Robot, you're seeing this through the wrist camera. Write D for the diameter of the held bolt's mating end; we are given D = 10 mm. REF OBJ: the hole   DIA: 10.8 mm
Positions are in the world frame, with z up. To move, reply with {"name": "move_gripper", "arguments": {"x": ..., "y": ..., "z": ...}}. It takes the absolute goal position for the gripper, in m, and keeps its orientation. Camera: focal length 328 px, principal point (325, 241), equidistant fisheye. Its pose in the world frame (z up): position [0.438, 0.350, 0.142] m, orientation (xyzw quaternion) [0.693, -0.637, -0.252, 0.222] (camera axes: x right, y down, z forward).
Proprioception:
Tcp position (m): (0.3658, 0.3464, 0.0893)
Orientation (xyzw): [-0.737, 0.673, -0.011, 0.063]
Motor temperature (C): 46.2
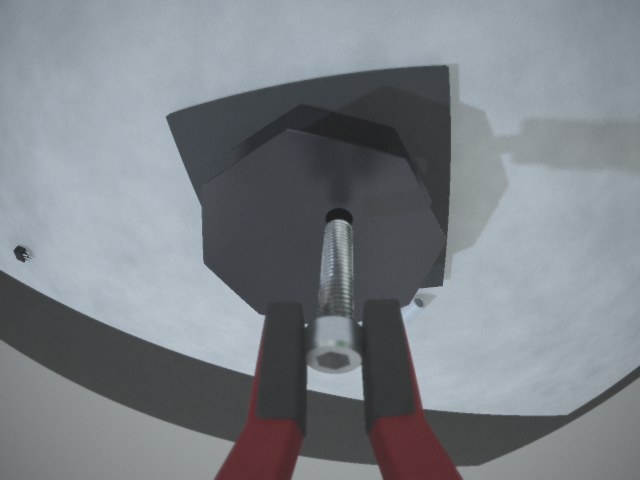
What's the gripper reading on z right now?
0.0893 m

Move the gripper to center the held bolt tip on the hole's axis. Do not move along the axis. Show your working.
Now at (0.3658, 0.3464, 0.0893)
Move by (-0.0034, -0.0001, 0.0000)
x: 0.3658 - 0.0034 = 0.3624
y: 0.3464 - 0.0001 = 0.3463
z: 0.0893 + 0.0000 = 0.0893
Answer: {"name": "move_gripper", "arguments": {"x": 0.3624, "y": 0.3463, "z": 0.0893}}
